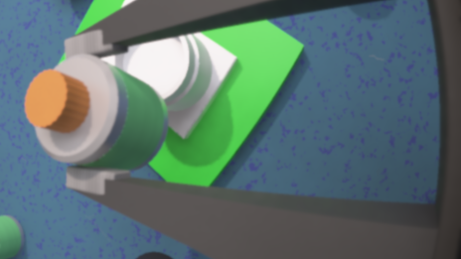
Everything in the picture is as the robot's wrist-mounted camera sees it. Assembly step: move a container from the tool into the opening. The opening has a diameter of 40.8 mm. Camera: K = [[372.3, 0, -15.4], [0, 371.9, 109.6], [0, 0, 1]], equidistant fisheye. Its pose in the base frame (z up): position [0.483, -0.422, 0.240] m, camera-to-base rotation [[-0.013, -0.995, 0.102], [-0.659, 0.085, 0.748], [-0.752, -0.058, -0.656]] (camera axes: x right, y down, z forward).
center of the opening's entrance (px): (148, 58)
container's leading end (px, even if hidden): (130, 126)
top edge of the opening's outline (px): (155, 20)
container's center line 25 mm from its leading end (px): (95, 114)
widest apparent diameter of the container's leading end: 82 px
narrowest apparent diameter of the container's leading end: 67 px
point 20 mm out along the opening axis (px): (131, 51)
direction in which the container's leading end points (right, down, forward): [0.81, 0.21, 0.55]
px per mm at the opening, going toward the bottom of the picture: 1.9
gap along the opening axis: 33 mm
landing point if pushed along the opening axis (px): (158, 127)
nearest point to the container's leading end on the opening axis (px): (118, 46)
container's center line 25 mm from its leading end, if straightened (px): (100, 124)

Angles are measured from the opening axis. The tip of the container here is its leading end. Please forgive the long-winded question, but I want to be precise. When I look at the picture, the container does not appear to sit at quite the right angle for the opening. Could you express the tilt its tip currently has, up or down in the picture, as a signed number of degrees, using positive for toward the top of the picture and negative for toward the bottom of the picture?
-7°

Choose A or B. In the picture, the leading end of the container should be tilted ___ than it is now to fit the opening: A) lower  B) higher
B

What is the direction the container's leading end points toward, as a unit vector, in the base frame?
[-0.16, -0.10, -0.98]

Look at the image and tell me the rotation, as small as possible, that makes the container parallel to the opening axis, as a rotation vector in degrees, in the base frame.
[6, -9, 0]

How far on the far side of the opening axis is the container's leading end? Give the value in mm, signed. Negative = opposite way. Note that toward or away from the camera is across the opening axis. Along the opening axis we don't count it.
-15

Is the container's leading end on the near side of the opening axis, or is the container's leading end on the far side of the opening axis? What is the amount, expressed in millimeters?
near side, 15 mm

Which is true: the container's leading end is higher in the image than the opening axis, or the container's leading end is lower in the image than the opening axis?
lower

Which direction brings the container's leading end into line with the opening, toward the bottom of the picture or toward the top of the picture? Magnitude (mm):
up, 33 mm

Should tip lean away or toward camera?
away

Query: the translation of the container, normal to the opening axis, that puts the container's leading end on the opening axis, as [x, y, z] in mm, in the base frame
[36.0, 3.2, 0.0]

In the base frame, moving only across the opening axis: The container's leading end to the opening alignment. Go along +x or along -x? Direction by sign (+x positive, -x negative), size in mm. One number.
+36
